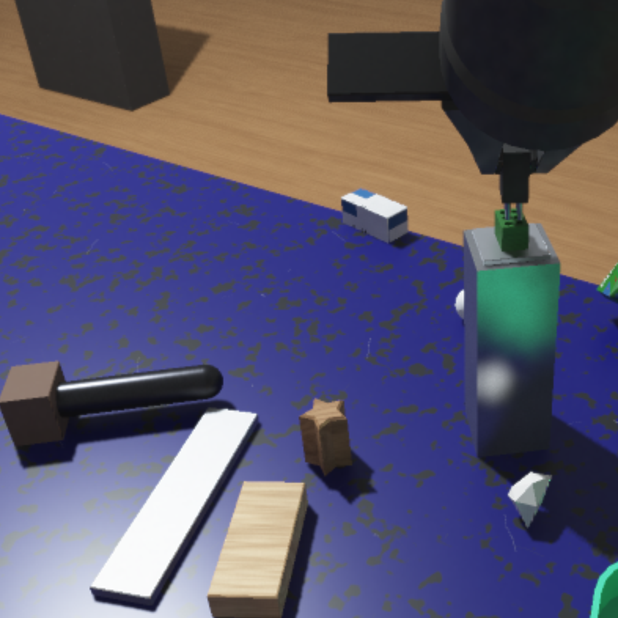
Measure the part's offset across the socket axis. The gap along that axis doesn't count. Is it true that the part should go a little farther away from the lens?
Yes

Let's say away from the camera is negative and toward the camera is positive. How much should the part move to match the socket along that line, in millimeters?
-2.9 mm
